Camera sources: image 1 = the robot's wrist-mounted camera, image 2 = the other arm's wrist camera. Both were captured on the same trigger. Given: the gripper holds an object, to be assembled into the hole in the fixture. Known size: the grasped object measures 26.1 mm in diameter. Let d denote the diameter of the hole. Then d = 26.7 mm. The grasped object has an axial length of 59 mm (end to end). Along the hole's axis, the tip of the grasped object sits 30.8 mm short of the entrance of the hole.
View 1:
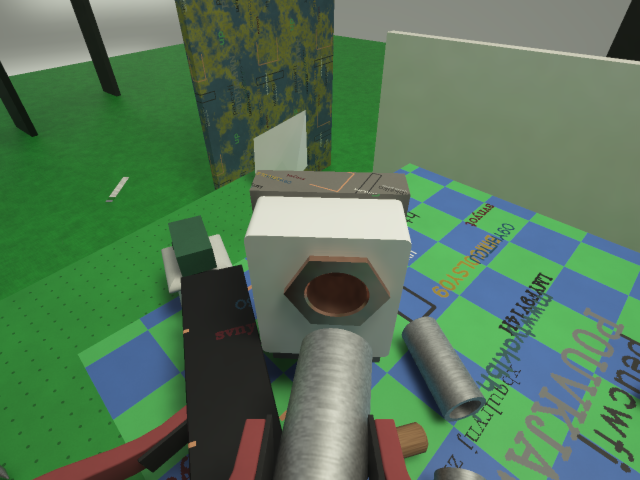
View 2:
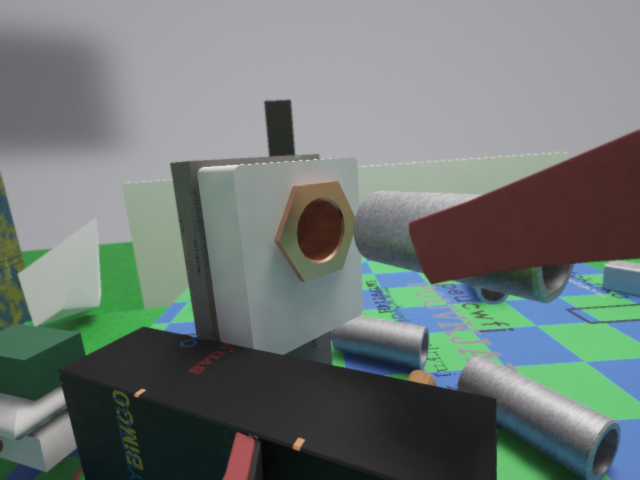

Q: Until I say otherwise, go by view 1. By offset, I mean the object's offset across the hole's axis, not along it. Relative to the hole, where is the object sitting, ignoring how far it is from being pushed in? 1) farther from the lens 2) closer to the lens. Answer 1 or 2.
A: 2
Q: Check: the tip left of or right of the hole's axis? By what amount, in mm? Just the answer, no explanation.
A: right, 0.3 mm
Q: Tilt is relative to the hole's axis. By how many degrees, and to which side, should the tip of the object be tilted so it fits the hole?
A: 5.5° to the left
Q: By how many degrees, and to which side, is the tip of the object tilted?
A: 5.5° to the right
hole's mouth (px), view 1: (336, 295)
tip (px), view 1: (336, 350)
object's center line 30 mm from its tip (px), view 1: (325, 436)
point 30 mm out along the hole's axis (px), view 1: (335, 356)
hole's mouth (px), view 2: (322, 230)
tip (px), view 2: (379, 226)
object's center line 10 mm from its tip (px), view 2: (400, 229)
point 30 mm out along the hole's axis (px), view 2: (377, 238)
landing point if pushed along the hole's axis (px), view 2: (321, 220)
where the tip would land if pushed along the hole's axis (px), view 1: (337, 288)
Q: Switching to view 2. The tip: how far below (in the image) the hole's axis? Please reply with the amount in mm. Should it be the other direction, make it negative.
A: -4.5
